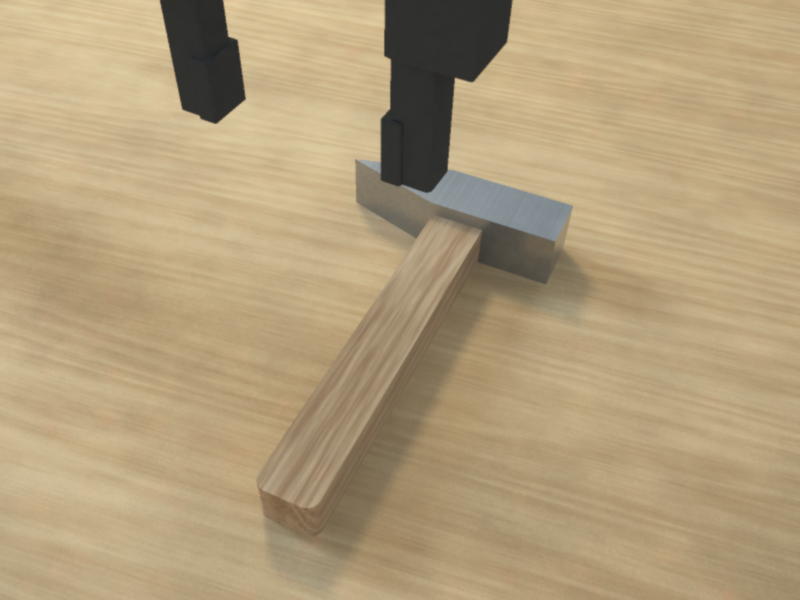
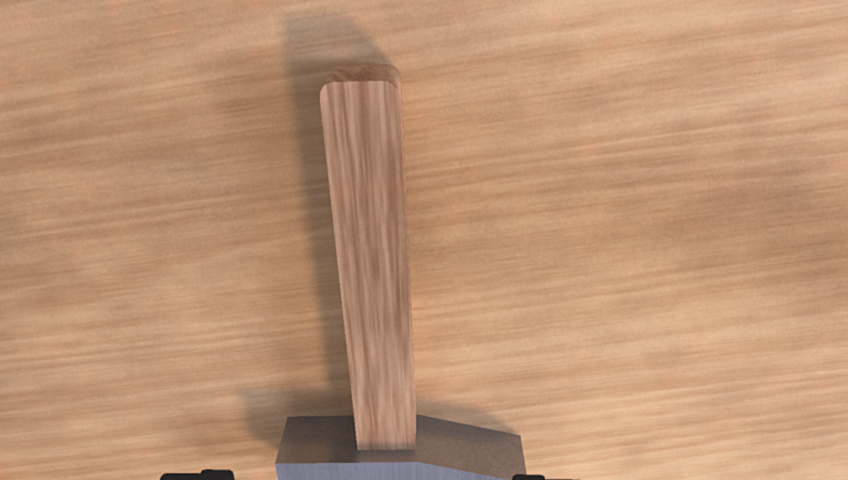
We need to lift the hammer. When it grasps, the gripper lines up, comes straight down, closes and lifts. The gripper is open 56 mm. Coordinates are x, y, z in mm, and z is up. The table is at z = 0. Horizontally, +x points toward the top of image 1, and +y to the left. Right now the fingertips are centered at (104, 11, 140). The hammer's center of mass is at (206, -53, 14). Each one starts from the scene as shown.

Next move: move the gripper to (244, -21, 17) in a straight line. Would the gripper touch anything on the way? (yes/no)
yes

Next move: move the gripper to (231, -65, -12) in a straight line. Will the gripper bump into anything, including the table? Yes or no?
Yes

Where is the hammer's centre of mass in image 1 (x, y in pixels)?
(466, 229)

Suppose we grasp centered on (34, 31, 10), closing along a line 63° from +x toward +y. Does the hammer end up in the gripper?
No.

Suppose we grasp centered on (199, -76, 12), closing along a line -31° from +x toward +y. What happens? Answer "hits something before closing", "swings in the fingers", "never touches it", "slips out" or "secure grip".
secure grip

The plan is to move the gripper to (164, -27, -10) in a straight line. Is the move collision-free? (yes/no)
no
